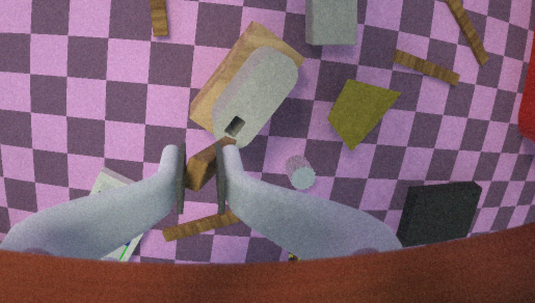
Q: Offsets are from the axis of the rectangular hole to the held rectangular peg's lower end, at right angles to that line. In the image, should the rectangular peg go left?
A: No
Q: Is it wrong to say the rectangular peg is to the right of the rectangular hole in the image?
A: Yes
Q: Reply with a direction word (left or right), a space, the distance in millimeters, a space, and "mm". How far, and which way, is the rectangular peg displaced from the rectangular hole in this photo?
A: left 5.0 mm
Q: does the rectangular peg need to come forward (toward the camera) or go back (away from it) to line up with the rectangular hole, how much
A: forward, 2.8 mm
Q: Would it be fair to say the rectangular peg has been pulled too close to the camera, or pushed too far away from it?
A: pushed
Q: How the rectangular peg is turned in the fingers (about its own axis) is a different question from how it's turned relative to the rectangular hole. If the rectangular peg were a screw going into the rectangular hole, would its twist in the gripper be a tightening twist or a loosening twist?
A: It would be a tightening twist of 19 degrees.
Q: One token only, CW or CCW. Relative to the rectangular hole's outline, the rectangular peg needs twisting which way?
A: CW
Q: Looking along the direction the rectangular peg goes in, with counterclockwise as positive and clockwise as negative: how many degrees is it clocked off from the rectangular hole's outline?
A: 18°
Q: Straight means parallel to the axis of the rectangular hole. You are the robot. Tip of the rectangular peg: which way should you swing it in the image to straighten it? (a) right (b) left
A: b
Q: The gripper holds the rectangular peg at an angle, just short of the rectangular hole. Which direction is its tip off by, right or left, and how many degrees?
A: Right, 10 degrees
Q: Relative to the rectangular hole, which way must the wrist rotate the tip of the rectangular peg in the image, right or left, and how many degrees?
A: Left, 10 degrees
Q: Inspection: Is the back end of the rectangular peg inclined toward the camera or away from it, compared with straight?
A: The back end is inclined 17° toward the camera.
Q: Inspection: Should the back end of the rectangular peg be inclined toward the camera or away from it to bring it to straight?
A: The back end should be inclined 17° away from the camera.
